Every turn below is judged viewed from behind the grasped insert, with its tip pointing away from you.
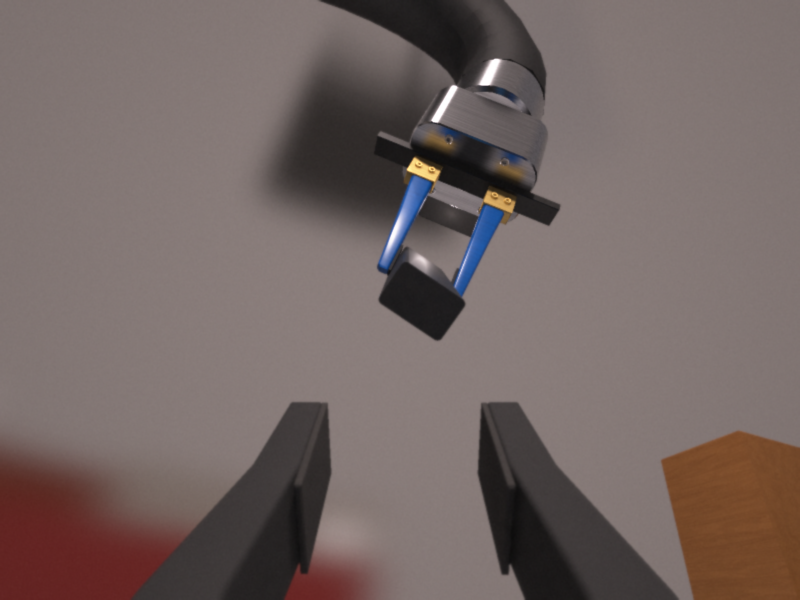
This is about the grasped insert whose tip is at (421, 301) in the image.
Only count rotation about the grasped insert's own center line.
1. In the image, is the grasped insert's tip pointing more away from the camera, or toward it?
toward

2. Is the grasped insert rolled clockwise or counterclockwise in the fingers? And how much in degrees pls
12° counterclockwise
